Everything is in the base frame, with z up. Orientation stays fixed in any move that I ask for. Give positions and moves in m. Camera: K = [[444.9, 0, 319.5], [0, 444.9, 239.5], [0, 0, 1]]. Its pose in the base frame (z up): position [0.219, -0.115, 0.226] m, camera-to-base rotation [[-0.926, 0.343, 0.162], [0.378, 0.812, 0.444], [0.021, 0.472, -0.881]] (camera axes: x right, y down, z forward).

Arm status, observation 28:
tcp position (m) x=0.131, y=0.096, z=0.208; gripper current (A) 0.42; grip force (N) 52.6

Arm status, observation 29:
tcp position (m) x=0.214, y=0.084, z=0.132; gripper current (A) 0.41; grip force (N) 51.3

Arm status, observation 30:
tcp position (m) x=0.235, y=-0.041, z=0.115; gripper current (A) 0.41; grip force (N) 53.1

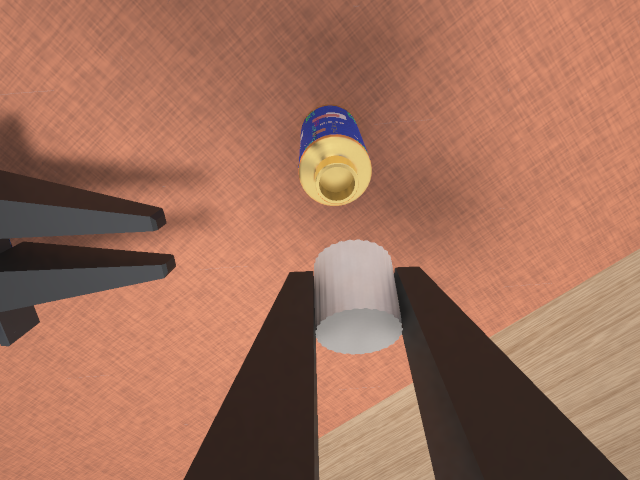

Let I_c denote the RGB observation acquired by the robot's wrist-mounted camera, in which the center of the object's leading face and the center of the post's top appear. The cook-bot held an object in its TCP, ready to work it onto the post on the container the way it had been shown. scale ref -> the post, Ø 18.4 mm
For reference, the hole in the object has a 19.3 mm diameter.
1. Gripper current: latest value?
0.41 A

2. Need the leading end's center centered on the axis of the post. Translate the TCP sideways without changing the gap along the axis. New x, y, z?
x=0.235, y=-0.046, z=0.115

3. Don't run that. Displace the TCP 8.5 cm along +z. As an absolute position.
x=0.235, y=-0.041, z=0.200
